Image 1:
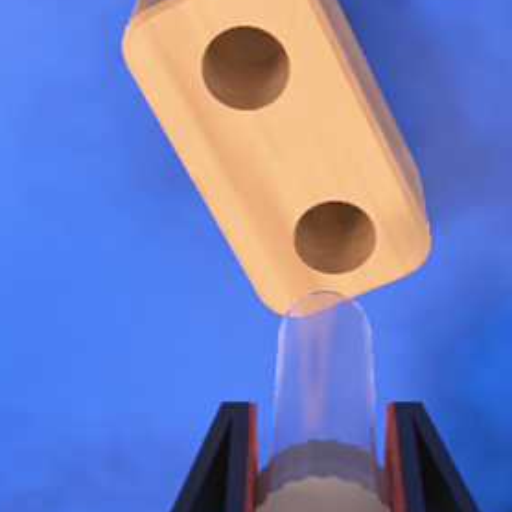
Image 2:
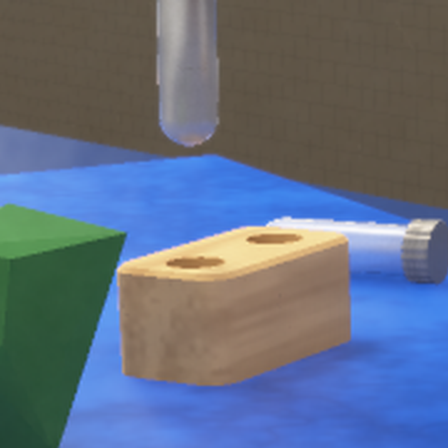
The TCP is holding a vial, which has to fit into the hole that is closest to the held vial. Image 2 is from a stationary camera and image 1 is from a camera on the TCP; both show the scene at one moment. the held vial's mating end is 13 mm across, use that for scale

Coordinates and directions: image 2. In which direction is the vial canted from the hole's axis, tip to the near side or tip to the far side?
near side
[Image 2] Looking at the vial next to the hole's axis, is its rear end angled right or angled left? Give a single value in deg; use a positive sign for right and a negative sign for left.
1
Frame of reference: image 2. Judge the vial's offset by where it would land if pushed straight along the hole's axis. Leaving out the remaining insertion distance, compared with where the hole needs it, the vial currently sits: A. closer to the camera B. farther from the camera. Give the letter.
B
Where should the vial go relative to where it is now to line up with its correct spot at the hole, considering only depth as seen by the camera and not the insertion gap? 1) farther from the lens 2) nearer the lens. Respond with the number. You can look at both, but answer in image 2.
2
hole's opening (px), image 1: [334, 238]
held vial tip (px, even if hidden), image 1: [325, 314]
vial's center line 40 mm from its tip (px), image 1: [323, 476]
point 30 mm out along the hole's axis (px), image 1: [338, 333]
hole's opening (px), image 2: [195, 262]
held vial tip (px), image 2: [189, 144]
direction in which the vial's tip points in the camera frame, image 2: [0.00, 0.96, 0.27]
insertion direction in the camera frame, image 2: [0.02, 0.95, 0.30]
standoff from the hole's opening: 26.1 mm
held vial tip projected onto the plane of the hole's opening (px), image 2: [194, 261]
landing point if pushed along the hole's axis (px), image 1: [323, 233]
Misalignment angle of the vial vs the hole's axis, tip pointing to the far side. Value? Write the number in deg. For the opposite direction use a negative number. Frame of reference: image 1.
2
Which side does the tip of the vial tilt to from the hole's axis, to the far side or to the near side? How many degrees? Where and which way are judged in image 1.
far side, 2°
